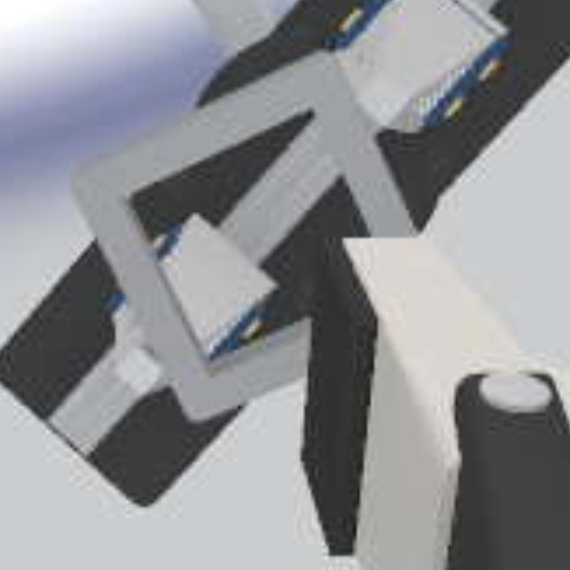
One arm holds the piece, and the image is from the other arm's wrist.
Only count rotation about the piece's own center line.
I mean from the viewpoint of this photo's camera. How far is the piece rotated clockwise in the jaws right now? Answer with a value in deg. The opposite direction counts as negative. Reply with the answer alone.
24
